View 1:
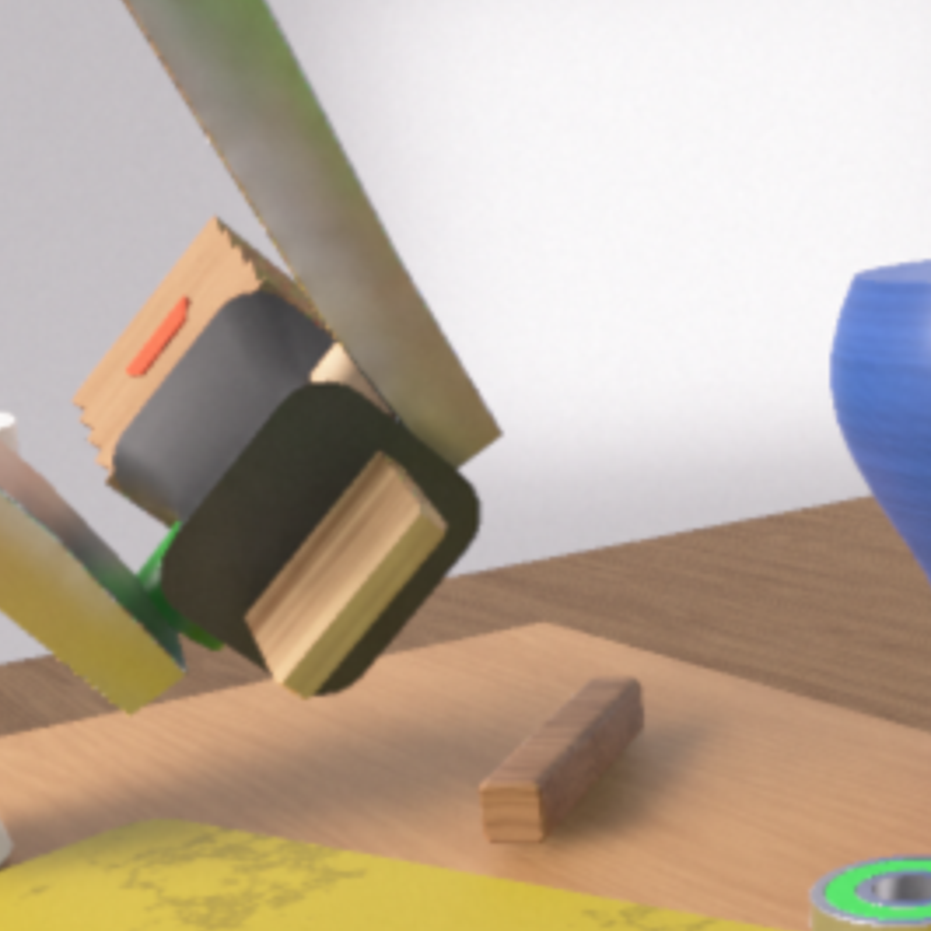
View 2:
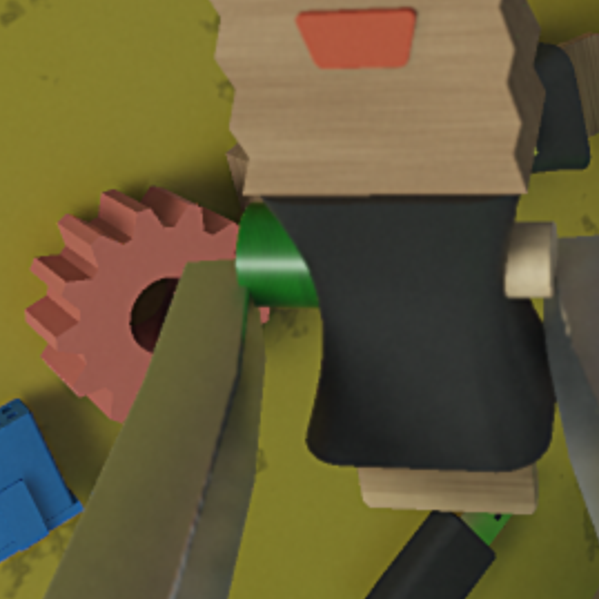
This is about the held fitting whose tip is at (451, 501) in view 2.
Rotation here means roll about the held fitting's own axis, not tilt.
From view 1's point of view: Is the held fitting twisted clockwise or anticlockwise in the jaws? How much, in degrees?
13° anticlockwise

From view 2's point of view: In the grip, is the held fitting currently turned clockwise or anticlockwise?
Clockwise

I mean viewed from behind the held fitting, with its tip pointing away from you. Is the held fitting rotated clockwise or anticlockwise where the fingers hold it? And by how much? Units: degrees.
13° clockwise
